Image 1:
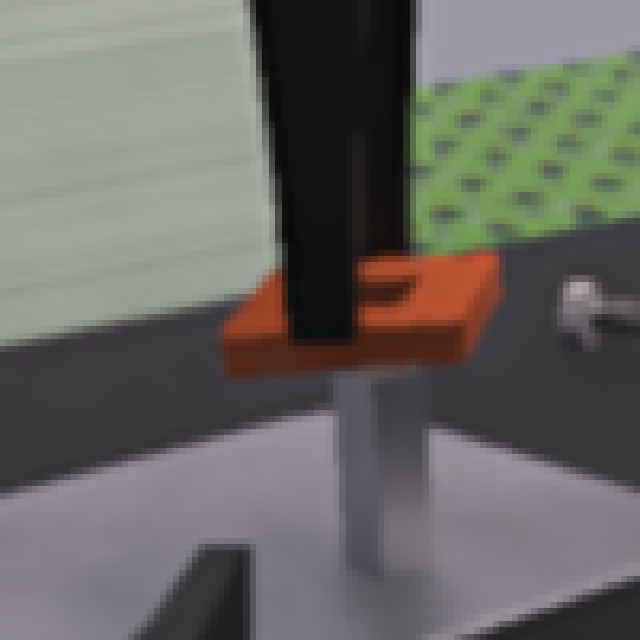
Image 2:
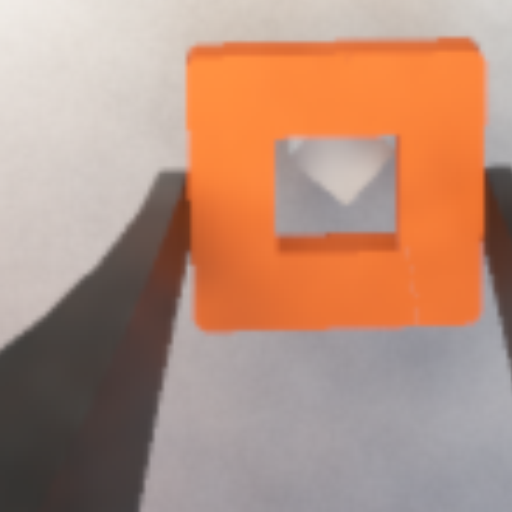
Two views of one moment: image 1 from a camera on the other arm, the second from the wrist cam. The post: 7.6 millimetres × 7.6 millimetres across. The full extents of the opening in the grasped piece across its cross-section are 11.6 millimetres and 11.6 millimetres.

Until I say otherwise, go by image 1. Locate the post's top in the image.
(378, 369)

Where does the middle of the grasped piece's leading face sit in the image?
(367, 333)

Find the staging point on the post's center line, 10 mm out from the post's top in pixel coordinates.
(373, 284)

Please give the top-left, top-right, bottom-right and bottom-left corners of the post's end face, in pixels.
(332, 370), (384, 356), (424, 368), (372, 382)

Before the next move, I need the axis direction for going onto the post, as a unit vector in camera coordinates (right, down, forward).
[0.04, 0.98, 0.21]

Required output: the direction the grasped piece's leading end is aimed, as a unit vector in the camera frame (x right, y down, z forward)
[0.10, 0.96, 0.24]

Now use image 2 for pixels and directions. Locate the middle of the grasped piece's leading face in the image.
(334, 177)

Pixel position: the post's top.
(342, 154)

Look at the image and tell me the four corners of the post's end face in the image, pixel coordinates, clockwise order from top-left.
(338, 101), (397, 150), (346, 206), (288, 158)

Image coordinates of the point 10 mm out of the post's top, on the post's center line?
(344, 184)

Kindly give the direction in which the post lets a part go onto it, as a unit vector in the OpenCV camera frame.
[-0.01, -0.17, 0.99]

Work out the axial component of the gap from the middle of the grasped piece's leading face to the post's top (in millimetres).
4.0

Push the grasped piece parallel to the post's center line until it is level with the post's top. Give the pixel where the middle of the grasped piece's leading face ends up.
(333, 165)

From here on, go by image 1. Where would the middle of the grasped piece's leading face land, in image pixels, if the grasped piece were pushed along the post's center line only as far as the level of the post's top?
(369, 367)

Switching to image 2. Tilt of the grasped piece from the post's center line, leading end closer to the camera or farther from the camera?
Closer

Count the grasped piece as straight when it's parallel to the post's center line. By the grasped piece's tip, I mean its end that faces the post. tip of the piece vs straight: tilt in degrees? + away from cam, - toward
-4°

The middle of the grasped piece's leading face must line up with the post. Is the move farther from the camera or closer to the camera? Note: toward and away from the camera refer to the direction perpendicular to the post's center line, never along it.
Closer

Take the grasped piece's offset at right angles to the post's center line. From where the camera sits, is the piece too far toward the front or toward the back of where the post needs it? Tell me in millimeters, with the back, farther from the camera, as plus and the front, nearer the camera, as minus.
+1.1 mm

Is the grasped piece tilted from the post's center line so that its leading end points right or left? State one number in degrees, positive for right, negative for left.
-2

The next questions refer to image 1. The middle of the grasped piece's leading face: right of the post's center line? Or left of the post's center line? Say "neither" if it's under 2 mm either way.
neither
